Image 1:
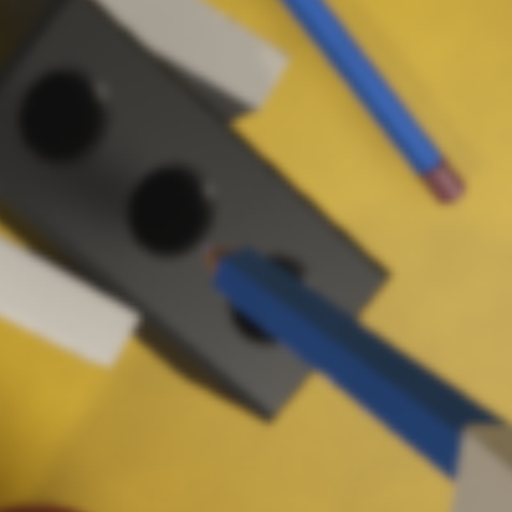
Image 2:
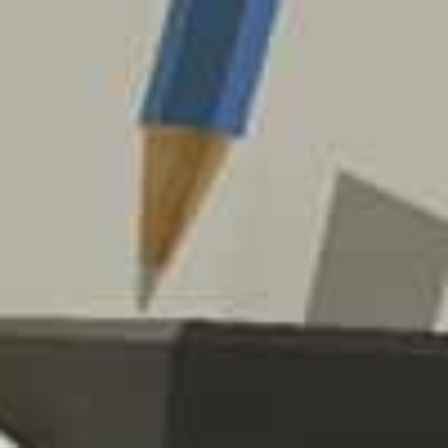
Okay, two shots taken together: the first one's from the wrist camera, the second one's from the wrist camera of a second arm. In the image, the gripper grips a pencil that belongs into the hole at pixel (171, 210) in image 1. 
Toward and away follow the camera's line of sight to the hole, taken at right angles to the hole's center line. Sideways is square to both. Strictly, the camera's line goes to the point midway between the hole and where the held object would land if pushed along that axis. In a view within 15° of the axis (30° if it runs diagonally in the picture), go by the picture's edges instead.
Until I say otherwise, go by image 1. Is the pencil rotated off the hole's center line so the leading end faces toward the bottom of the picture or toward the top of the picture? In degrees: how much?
up, 6 degrees
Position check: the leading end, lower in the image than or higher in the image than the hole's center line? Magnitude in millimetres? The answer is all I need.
lower, 4.1 mm
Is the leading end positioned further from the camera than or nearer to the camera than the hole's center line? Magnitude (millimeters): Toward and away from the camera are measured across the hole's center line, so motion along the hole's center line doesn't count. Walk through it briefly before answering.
Image 1: leading end at (206, 249), hole at (171, 210)
Image 2: leading end at (141, 311), hole at (170, 325)
Let g be the gap along the axis, d the offset away from image 1's camera, and s the offset downward in image 1
s ≈ 4.1 mm
In image 1 it looks 7.4 mm out along the axis: 0.43 g + 0.9 d - 0.02 s = 7.4
In image 2 it looks 1.2 mm out along the axis: 1.0 g - 0.01 d - 0.01 s = 1.2
Solving: g = 1.3 mm, d = 7.7 mm
Final answer: further, 7.7 mm
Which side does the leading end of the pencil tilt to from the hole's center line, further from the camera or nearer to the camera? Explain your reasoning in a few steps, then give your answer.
Leading end at (206, 249)
50 mm back along its center line: (316, 331)
If it were straight, that would be at (373, 306)
The difference has a component of 41.3 px nearer to the camera
At about 6.66 px/mm, that's 41.3 / 6.66 = 6.2 mm
Its rear end leans asin(6.2 / 50) = 7° that way, so its leading end points further from the camera
Final answer: further
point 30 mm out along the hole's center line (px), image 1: (259, 237)
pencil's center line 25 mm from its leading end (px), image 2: (208, 59)
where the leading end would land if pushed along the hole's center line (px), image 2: (140, 324)
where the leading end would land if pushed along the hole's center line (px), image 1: (203, 248)
